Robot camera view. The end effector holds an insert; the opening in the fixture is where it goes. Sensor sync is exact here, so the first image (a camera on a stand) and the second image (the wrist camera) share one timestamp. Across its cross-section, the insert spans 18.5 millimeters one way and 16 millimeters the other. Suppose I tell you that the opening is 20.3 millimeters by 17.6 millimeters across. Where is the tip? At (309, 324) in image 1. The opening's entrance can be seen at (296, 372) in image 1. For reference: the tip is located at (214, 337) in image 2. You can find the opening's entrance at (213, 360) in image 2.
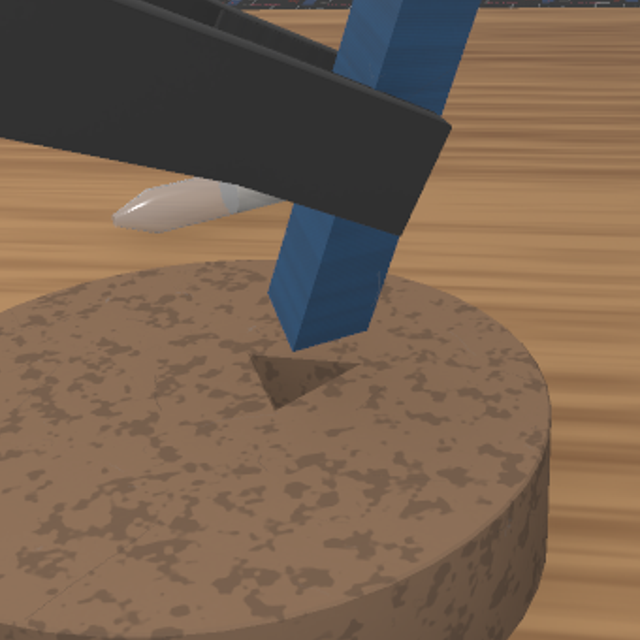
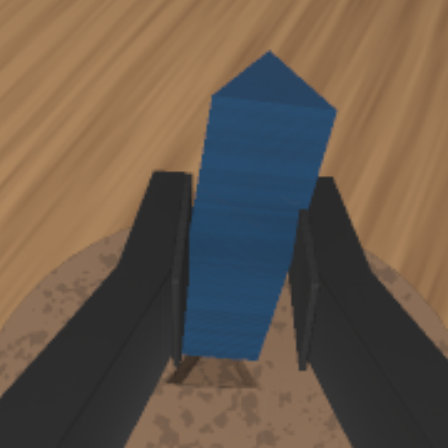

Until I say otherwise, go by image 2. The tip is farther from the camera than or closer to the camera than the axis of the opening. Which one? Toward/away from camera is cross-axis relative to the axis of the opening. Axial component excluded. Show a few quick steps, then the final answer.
Image 2: tip at (214, 337), opening at (213, 360)
Image 1: tip at (309, 324), opening at (296, 372)
Let g be the gap along the axis, d the offset away from image 2's camera, and s the offset to the right in image 2
s ≈ 0.2 mm
In image 2 it looks 5.1 mm out along the axis: 0.27 g + 0.96 d = 5.1
In image 1 it looks 7.9 mm out along the axis: 0.87 g + 0.13 d - 0.47 s = 7.9
Solving: g = 8.8 mm, d = 2.8 mm
Answer: Farther
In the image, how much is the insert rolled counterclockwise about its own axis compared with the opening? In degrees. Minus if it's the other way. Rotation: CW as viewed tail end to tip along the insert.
1
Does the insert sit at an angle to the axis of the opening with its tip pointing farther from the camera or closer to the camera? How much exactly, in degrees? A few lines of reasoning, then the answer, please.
If it were straight, the insert would be seen about 18° from end-on
It's seen about 36° from end-on
Its tail end leans 36 - 18 = 18° farther from the camera, so its tip points closer to the camera
Answer: 18 degrees closer
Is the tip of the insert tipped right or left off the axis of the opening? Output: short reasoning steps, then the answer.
Tip at (214, 337)
50 mm back along its center line: (256, 161)
If it were straight, that would be at (213, 234)
The difference has a component of 46.2 px right
At about 6.48 px/mm, that's 46.2 / 6.48 = 7.1 mm
Its tail end leans asin(7.1 / 50) = 8° that way, so its tip points left
Answer: Left
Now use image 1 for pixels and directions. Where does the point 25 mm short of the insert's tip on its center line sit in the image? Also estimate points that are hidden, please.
(351, 192)
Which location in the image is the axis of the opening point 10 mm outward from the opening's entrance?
(292, 320)
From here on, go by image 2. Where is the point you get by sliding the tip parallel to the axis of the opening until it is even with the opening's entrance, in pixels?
(214, 348)
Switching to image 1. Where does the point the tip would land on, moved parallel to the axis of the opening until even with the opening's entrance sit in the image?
(312, 370)
